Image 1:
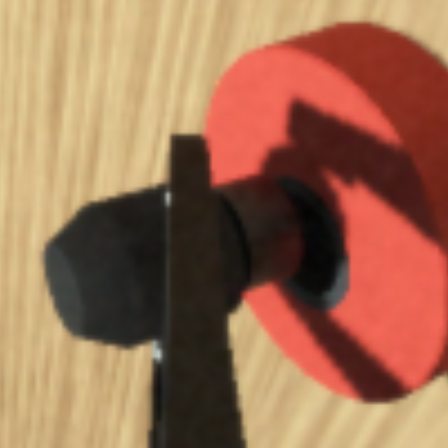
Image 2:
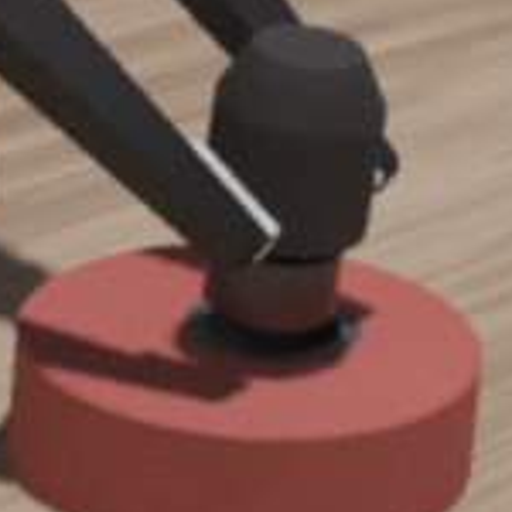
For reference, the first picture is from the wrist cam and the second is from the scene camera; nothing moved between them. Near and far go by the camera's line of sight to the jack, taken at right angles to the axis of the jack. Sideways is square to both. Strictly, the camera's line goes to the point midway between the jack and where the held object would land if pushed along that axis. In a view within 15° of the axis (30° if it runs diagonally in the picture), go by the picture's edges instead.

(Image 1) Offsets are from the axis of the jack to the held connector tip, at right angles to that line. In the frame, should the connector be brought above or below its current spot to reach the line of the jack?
Below

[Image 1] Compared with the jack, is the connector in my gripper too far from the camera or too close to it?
It's too close to the camera.

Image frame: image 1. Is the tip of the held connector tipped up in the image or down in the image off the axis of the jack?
down

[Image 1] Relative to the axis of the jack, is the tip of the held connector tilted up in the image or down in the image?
down

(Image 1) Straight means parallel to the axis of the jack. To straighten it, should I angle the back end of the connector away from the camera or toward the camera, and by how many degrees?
Toward the camera, 3 degrees

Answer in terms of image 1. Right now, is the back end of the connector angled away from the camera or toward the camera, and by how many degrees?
Away from the camera, 3 degrees
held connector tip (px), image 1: x=284, y=221
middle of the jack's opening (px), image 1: x=302, y=244
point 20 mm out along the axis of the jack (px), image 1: x=199, y=288
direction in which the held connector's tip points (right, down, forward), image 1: [0.88, -0.16, 0.45]
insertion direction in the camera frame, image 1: [0.84, -0.20, 0.51]
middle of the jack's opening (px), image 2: x=273, y=325
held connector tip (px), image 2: x=265, y=317
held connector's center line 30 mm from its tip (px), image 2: x=300, y=101
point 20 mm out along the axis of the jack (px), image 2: x=287, y=179
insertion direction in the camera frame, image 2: [-0.10, 0.98, 0.17]
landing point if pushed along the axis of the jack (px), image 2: x=262, y=340
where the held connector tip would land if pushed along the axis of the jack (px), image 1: x=300, y=214
